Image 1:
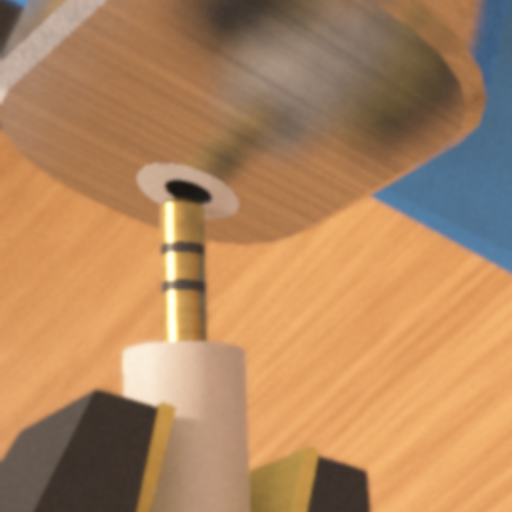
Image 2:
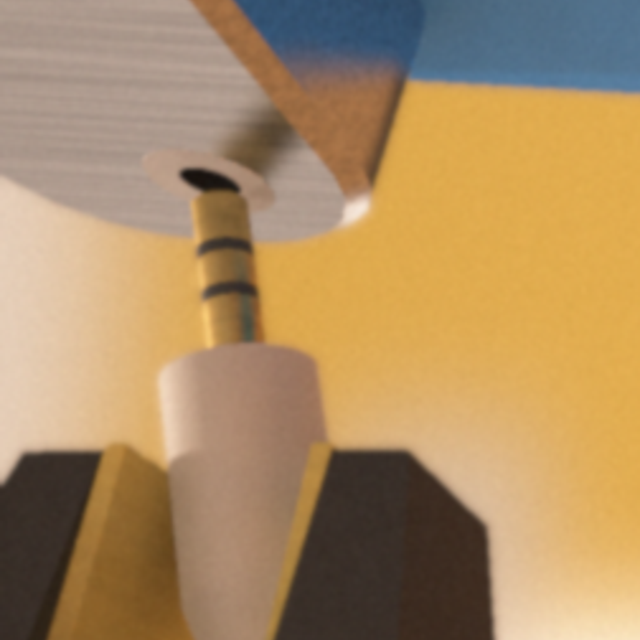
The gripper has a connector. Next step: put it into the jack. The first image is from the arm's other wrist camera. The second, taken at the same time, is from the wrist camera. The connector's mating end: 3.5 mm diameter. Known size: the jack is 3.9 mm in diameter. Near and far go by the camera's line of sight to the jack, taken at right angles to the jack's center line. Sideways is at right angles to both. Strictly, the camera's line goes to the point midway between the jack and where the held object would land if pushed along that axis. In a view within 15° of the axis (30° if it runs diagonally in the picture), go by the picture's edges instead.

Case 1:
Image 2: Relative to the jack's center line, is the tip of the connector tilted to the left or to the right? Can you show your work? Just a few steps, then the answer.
Tip at (218, 197)
30 mm back along its center line: (266, 594)
If it were straight, that would be at (74, 602)
The difference has a component of 179.1 px to the right
At about 18.05 px/mm, that's 179.1 / 18.05 = 9.9 mm
Its back end leans asin(9.9 / 30) = 19° that way, so its tip points to the left
Final answer: left
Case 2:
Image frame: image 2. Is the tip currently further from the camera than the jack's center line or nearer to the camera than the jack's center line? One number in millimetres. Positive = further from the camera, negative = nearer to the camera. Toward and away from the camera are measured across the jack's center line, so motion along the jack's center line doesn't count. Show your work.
Image 2: tip at (218, 197), jack at (210, 181)
Image 1: tip at (182, 202), jack at (188, 192)
Let g be the gap along the axis, d the offset away from image 2's camera, and s the offset to the right in image 2
s ≈ 0.8 mm
In image 2 it looks 0.9 mm out along the axis: 0.9 g + 0.44 d = 0.9
In image 1 it looks -0.2 mm across the axis (right is positive): -0.79 d + 0.62 s = -0.2
Solving: g = 0.6 mm, d = 0.9 mm
Final answer: 0.9
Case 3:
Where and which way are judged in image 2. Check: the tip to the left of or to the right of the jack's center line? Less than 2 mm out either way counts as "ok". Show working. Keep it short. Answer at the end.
Tip at (218, 197), jack at (210, 181)
Gap along the axis ≈ 0.6 mm
Pushed straight in, it lands at (221, 190)
Its miss has a component of 13.5 px to the right
Scale that way ≈ 16.59 px/mm
Offset = 13.5 / 16.59 = 0.8 mm
Final answer: ok
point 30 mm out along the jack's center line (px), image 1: (76, 498)
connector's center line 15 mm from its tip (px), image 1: (186, 362)
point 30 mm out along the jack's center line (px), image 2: (63, 587)
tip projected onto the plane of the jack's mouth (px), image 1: (184, 197)
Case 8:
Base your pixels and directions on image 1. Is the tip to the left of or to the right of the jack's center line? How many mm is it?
0.2 mm left
